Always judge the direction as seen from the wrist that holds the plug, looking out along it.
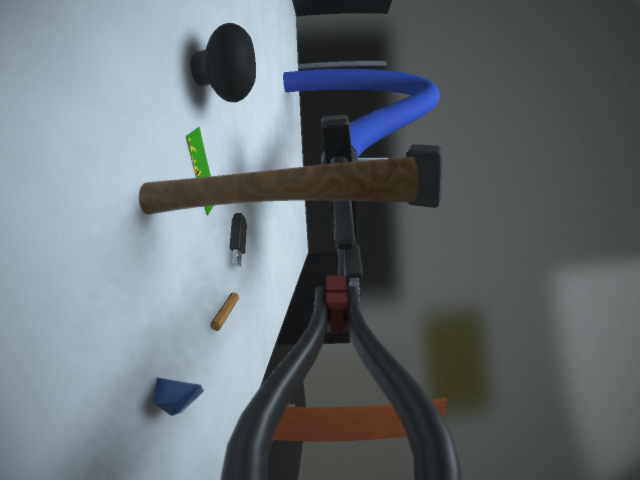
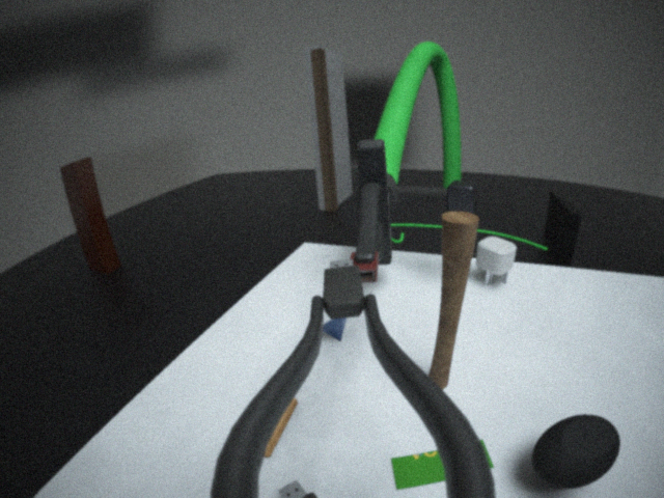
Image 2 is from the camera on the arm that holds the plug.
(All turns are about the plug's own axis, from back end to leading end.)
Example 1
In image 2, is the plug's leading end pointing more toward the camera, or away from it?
away

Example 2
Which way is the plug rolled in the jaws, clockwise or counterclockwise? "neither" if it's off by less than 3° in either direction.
counterclockwise
